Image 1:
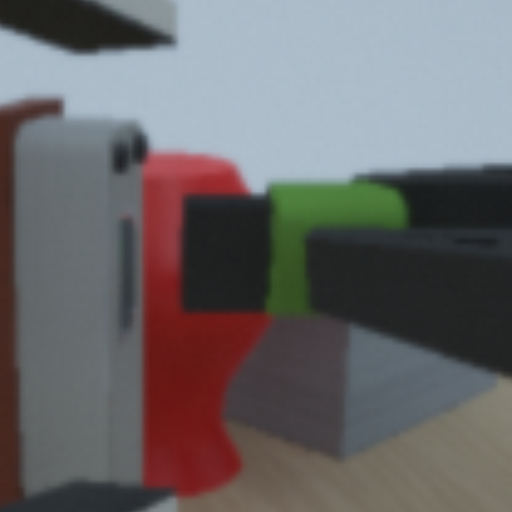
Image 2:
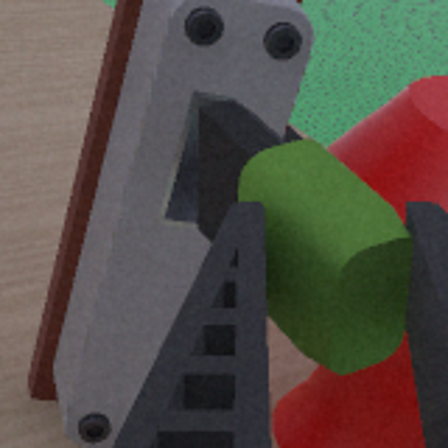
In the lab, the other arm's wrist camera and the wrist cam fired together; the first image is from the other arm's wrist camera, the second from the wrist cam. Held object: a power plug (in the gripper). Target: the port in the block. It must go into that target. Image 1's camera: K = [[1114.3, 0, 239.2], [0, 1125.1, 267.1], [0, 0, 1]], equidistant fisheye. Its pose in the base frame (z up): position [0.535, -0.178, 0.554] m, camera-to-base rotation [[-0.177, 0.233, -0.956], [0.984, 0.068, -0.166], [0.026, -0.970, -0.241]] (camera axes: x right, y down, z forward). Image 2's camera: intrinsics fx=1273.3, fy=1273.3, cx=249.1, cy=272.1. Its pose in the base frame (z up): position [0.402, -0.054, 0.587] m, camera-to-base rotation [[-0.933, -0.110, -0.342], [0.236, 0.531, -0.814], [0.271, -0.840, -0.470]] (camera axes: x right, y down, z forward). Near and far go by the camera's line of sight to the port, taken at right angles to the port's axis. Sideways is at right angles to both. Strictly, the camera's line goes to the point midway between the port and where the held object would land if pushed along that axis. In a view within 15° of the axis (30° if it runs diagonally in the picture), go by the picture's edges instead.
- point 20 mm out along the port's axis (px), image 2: (237, 225)
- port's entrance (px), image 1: (127, 274)
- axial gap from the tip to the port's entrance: 10.8 mm
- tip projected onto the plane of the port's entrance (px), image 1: (125, 245)
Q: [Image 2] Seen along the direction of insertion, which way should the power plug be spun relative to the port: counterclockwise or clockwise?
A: It should be spun clockwise.
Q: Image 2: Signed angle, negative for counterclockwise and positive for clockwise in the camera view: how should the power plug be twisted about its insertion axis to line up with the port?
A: 15.7°
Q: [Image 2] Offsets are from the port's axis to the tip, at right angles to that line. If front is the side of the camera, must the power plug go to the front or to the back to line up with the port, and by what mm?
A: To the back, 5.7 mm.
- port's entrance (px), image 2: (209, 164)
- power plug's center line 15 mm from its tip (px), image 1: (262, 248)
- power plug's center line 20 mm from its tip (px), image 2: (292, 229)
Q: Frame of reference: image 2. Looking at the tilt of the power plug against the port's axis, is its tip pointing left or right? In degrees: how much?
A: 13.7° left
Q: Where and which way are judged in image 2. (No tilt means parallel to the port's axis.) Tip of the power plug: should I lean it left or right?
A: Right.
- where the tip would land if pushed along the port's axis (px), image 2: (209, 130)
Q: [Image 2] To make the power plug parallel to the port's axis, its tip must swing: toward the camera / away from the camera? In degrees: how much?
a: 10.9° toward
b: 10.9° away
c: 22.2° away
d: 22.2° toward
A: b
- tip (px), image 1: (182, 248)
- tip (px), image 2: (224, 161)
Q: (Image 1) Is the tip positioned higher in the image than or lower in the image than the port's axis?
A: higher
